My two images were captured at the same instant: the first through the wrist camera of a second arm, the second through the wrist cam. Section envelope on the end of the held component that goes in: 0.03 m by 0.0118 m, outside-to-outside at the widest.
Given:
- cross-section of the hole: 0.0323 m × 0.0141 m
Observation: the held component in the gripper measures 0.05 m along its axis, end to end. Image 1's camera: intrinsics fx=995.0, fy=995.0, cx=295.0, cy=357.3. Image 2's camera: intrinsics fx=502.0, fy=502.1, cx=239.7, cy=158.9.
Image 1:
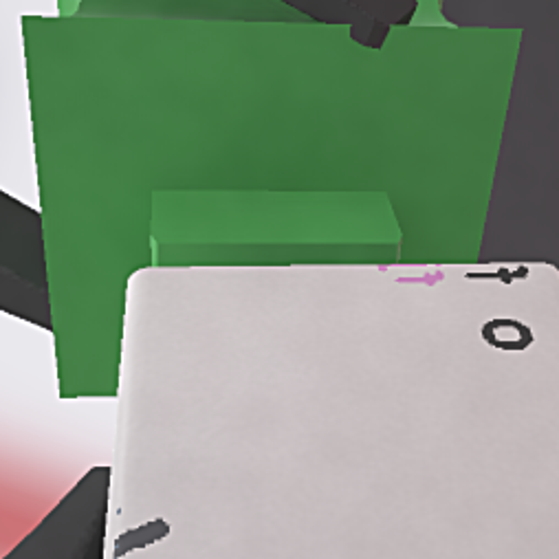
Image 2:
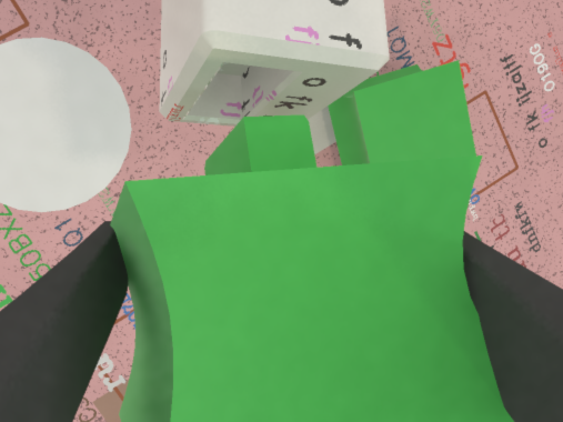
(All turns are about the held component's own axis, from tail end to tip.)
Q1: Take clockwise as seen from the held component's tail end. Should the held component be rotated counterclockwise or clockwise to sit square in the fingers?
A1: Counterclockwise
